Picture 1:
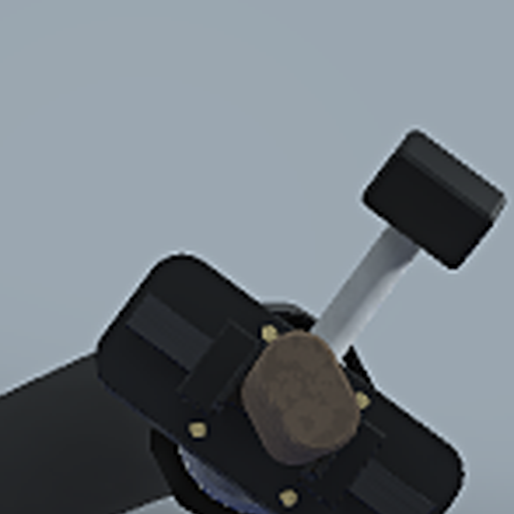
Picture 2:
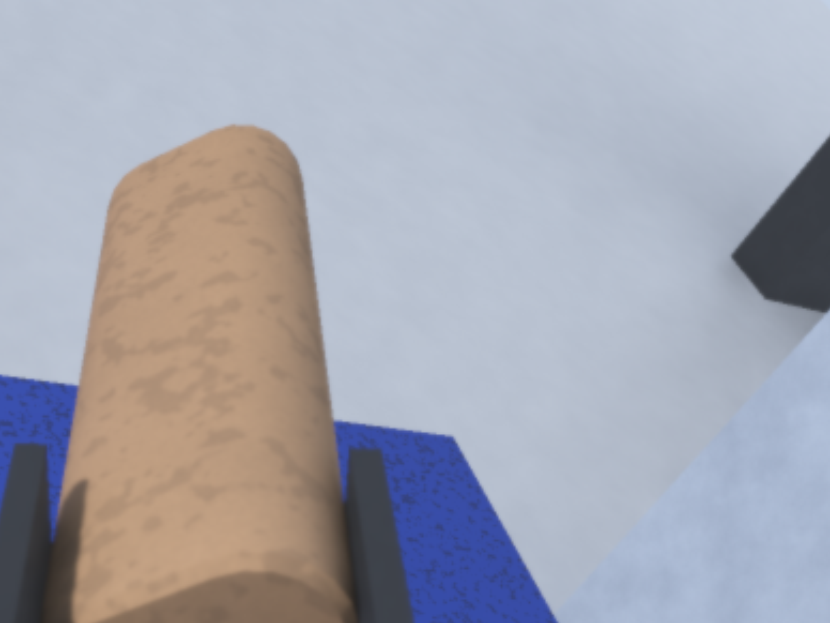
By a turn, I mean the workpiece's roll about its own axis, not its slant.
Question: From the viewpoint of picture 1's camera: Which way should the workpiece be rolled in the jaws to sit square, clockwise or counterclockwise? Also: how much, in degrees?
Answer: counterclockwise, 26°
